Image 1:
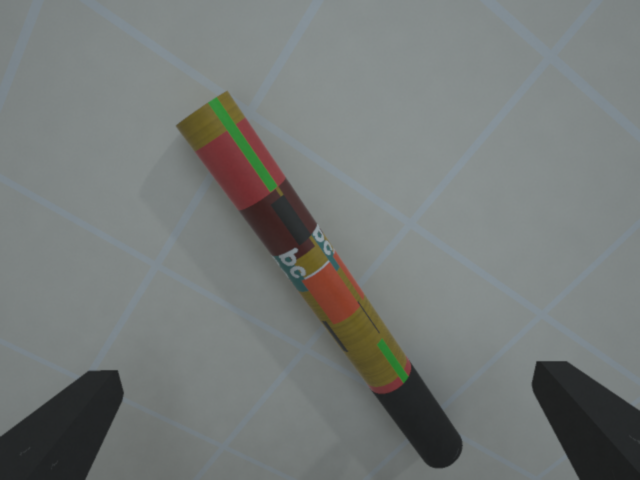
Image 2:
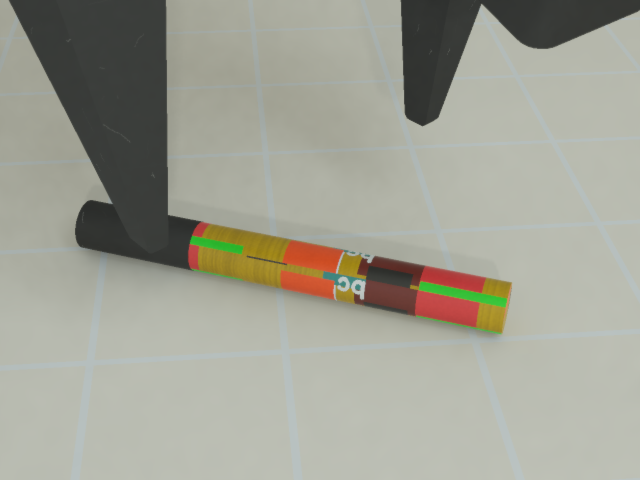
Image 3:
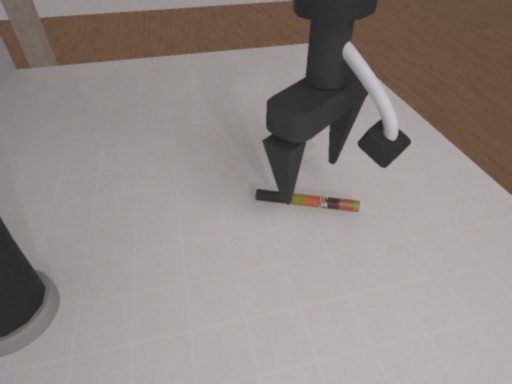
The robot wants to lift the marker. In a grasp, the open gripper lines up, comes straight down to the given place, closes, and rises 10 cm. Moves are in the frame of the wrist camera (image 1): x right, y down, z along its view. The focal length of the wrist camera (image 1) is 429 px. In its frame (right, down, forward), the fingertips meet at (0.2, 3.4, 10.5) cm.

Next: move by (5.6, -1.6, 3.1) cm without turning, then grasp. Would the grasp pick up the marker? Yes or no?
No
